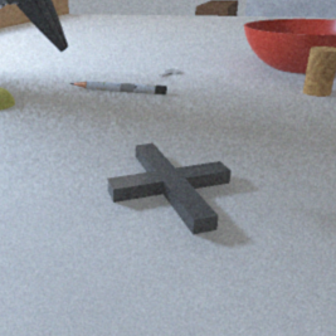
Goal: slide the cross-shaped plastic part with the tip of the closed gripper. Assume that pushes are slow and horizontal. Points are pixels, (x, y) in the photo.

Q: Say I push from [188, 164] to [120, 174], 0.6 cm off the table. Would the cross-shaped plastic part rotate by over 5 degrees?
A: Yes
